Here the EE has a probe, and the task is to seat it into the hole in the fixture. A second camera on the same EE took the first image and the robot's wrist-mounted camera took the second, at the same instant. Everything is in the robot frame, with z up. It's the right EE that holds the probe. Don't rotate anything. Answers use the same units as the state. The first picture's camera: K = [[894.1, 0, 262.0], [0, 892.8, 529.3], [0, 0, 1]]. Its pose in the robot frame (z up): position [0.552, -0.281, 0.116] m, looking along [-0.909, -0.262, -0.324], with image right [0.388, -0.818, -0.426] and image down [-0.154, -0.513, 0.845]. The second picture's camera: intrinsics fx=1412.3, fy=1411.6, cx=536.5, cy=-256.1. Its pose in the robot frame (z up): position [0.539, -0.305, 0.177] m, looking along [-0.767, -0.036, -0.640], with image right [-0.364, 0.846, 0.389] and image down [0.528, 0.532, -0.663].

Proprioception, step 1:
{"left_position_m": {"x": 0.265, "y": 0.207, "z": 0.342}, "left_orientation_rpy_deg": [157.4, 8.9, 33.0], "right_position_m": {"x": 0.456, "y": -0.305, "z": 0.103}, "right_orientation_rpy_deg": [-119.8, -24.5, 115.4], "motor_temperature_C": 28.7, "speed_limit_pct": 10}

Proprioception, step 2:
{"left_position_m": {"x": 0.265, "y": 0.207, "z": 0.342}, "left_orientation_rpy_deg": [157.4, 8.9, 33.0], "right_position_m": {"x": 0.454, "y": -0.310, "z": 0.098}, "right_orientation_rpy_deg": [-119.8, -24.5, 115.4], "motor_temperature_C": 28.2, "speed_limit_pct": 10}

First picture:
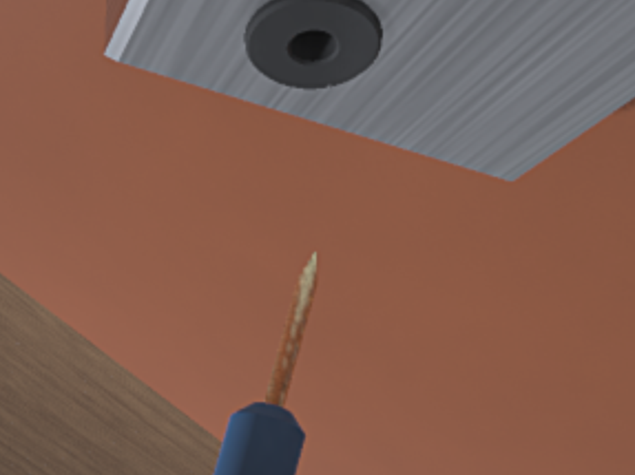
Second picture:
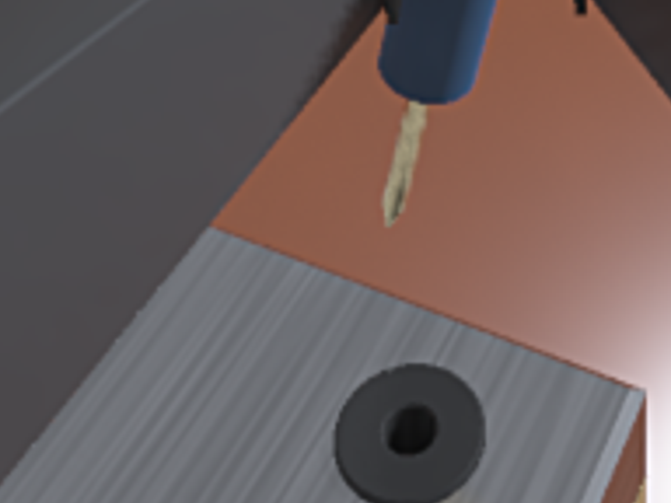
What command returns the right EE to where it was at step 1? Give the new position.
{"x": 0.456, "y": -0.305, "z": 0.103}

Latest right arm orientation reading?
[-119.8, -24.5, 115.4]

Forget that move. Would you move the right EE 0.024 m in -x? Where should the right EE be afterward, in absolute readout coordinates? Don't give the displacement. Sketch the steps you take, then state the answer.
Now at {"x": 0.454, "y": -0.310, "z": 0.098}
Move by {"x": -0.024, "y": 0.000, "z": 0.000}
x: 0.454 - 0.024 = 0.430
y: -0.310 + 0.000 = -0.310
z: 0.098 + 0.000 = 0.098
Final answer: {"x": 0.430, "y": -0.310, "z": 0.098}
